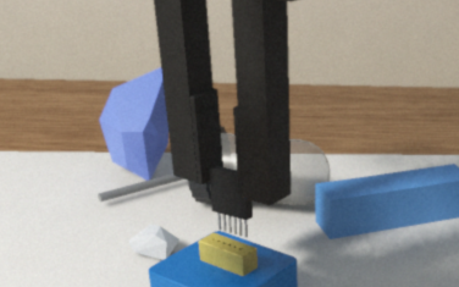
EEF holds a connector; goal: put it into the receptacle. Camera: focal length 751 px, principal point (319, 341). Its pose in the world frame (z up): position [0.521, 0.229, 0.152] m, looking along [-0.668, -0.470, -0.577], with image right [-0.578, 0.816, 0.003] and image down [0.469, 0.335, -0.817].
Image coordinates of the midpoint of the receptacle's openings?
(227, 243)
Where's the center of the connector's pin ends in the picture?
(233, 233)
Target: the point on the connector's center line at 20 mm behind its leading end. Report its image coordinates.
(230, 179)
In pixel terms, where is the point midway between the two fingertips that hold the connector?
(231, 185)
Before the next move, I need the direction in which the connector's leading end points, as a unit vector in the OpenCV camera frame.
[-0.01, 0.88, 0.48]
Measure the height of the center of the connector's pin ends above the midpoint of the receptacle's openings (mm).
3.0 mm
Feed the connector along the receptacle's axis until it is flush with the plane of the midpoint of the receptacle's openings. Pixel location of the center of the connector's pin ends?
(233, 240)
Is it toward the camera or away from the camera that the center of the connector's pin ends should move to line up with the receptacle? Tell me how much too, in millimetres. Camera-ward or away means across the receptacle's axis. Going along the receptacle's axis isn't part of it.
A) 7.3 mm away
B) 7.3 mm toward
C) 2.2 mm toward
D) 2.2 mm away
C
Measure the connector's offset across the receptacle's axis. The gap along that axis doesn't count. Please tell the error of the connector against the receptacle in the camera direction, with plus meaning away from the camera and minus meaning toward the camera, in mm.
+2.2 mm
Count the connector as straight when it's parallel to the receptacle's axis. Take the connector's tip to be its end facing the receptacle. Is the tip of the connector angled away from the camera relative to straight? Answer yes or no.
no
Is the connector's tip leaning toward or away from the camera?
It's leaning toward the camera.
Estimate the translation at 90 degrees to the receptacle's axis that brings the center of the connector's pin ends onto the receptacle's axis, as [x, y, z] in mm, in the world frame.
[3.2, -0.2, 0.0]
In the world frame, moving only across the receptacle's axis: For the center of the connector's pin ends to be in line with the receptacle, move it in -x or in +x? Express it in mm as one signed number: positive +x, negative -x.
3.2
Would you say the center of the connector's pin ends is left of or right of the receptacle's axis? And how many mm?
Right, 2.3 mm
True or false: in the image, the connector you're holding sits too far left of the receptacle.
False
